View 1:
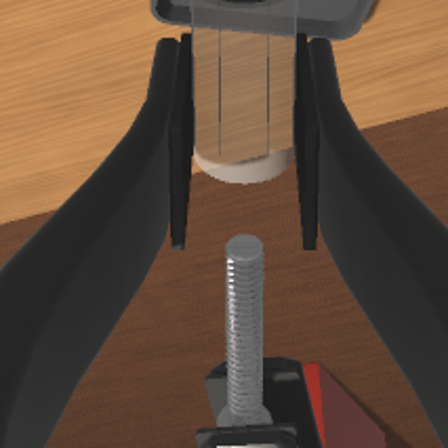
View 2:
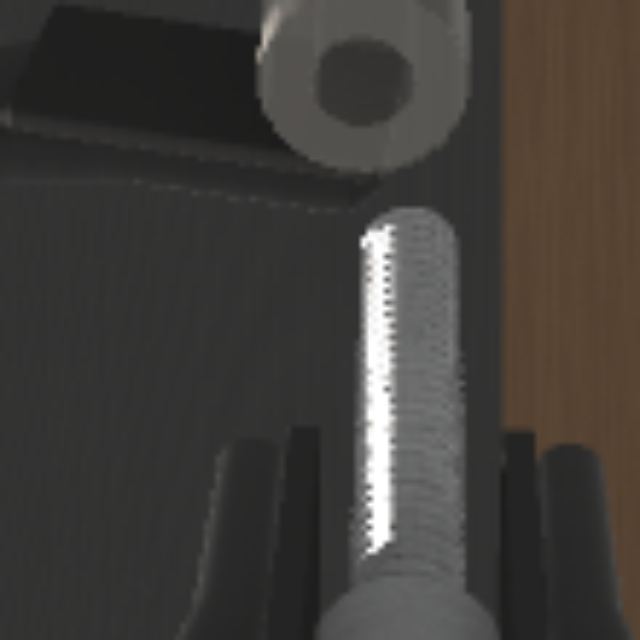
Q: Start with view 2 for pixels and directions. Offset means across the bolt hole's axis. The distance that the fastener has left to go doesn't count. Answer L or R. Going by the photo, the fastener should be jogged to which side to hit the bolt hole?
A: L
